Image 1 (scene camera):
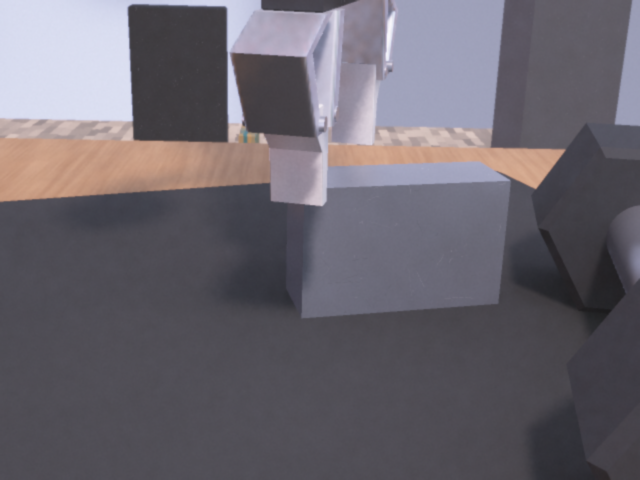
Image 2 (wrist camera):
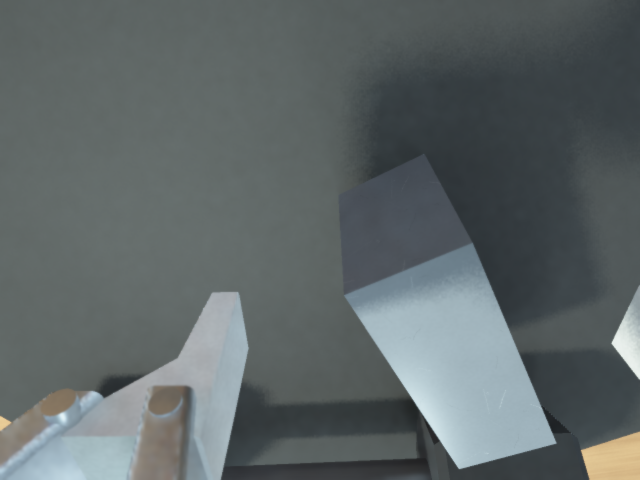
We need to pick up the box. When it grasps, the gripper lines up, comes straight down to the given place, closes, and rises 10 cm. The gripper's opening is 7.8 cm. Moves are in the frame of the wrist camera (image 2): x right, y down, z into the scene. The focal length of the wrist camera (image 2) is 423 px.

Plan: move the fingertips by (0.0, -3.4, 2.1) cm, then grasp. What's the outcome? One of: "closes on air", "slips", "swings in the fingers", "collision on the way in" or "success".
slips

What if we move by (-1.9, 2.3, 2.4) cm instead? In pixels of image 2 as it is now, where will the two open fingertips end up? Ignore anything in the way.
(189, 392) and (486, 389)
